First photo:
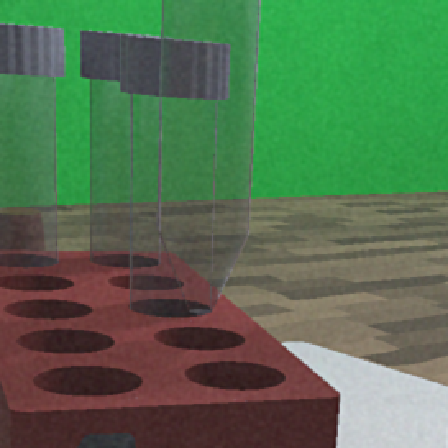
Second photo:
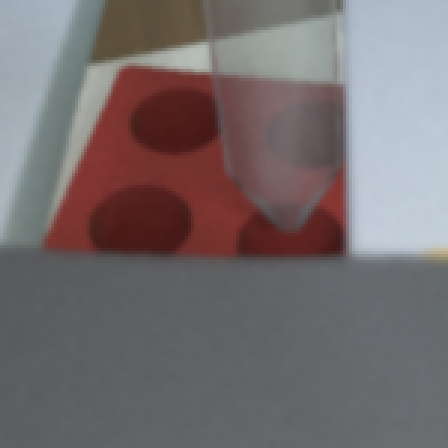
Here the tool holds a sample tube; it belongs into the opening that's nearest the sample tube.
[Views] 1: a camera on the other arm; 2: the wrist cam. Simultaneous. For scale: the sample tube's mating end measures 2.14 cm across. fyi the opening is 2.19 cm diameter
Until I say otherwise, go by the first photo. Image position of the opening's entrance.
[199, 338]

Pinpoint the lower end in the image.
[200, 311]

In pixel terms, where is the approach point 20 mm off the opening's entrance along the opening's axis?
[202, 255]

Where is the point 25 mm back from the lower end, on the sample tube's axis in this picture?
[204, 206]

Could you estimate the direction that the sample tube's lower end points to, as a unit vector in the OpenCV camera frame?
[-0.09, 0.94, 0.33]

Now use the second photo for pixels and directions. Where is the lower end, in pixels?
[289, 221]

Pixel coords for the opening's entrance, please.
[291, 242]

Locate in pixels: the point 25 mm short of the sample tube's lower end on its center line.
[281, 136]

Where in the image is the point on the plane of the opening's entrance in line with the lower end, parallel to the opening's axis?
[291, 242]

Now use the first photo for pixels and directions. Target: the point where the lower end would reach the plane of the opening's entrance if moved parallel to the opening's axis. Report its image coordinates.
[199, 338]

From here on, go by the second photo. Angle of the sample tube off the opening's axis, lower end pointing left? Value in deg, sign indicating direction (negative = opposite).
0

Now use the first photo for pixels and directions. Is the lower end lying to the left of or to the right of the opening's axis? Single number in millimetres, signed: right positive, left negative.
0.0

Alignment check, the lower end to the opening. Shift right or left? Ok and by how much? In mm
0.0 mm
